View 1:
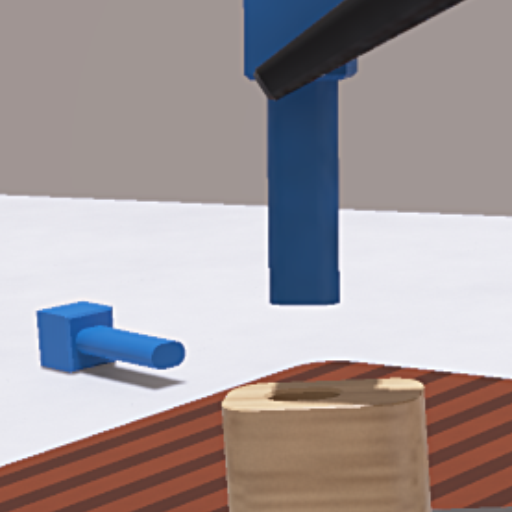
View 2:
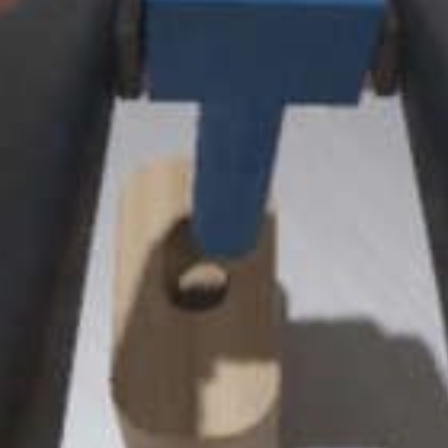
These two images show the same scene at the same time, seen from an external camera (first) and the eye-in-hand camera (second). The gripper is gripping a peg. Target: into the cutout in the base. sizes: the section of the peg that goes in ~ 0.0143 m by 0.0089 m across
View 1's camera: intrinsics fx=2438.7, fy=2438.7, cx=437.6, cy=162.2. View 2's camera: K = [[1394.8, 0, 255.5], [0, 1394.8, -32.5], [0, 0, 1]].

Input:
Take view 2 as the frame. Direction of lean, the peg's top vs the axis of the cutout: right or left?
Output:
right
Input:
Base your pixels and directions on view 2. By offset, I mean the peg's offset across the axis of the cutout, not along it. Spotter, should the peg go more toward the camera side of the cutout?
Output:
No
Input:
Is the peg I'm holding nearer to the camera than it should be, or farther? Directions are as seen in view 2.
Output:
It's nearer than it should be.
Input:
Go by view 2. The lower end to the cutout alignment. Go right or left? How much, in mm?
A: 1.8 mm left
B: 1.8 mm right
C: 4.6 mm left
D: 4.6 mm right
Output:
C
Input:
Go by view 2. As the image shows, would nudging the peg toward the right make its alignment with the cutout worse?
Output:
Yes
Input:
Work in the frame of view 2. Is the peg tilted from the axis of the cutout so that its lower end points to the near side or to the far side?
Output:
far side
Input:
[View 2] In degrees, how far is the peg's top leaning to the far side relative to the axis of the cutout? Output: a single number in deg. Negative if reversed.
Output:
-3.0
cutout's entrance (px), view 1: (303, 394)
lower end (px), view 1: (304, 302)
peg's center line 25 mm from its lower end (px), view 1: (303, 178)
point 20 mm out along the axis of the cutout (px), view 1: (297, 295)
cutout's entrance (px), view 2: (196, 260)
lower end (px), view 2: (227, 205)
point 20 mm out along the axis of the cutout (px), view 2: (189, 192)
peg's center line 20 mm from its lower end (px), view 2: (236, 133)
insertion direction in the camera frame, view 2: [0.01, 0.59, 0.81]
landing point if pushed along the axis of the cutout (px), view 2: (230, 264)
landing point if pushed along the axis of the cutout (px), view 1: (309, 388)
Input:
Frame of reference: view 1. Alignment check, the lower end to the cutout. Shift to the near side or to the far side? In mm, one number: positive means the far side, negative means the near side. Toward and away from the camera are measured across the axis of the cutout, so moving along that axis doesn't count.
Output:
-4.5
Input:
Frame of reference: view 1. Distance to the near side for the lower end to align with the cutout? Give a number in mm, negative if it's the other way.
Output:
4.5
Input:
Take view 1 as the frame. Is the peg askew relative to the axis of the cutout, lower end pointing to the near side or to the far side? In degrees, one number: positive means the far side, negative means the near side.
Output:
-4.0
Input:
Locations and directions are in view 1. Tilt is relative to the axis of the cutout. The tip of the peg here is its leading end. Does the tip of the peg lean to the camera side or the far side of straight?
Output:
It leans to the camera side, by 4.0°.
